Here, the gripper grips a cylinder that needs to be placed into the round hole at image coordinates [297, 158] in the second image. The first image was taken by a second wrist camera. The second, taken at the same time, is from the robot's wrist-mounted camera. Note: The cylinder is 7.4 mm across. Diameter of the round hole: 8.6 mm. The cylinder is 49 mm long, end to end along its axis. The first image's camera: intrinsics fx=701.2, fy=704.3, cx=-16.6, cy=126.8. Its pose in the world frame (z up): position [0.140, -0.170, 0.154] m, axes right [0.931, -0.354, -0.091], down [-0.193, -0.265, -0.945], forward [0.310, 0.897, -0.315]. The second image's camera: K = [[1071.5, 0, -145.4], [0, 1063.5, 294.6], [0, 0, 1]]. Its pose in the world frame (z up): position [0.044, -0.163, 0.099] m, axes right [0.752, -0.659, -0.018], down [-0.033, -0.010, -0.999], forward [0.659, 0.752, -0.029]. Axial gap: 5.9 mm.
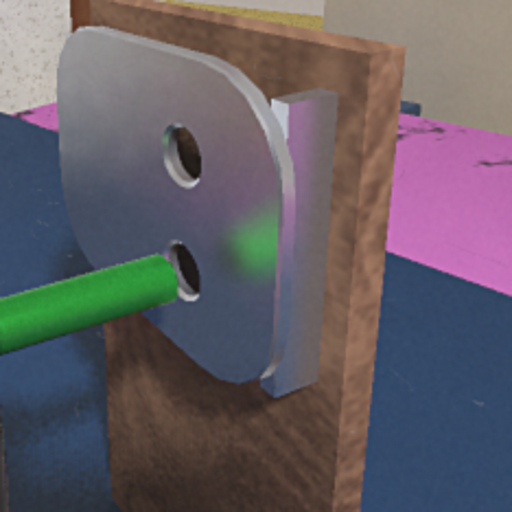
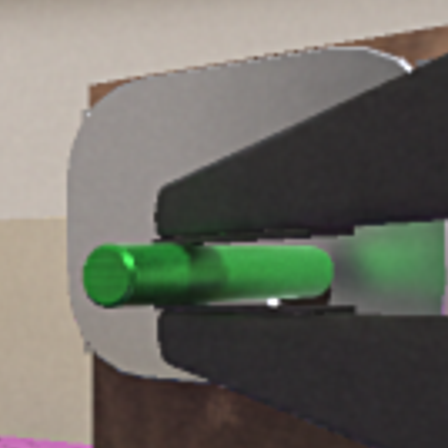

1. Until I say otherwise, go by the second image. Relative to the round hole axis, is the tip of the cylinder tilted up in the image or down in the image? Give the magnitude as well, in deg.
0°
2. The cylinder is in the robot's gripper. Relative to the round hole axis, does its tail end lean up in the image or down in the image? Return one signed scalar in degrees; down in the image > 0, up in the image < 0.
0
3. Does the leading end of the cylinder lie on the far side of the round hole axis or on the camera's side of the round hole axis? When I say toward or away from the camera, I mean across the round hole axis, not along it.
camera's side
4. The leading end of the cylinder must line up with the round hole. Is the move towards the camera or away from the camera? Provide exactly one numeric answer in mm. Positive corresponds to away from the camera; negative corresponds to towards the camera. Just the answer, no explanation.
+5.9
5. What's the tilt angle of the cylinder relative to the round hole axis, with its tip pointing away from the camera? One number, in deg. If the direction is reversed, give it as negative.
0
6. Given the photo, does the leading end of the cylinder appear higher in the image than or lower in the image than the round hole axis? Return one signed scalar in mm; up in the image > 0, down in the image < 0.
-16.5
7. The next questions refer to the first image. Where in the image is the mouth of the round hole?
(180, 155)
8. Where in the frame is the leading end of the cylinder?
(166, 277)
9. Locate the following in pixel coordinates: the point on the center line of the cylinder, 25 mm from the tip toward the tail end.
(14, 322)
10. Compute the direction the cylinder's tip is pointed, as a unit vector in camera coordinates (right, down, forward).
[0.93, -0.19, 0.31]
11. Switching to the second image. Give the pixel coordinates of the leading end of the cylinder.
(309, 271)
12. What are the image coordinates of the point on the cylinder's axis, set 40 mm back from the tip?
(149, 275)
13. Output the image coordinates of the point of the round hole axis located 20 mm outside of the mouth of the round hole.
(227, 150)
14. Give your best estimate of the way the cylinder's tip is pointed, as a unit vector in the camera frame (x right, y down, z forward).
[0.75, -0.03, 0.66]
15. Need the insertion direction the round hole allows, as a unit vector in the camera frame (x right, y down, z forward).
[0.75, -0.03, 0.66]
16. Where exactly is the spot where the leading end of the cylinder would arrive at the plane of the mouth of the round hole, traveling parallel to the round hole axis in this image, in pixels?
(328, 270)
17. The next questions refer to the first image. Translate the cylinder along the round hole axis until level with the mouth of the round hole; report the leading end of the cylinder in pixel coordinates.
(198, 267)
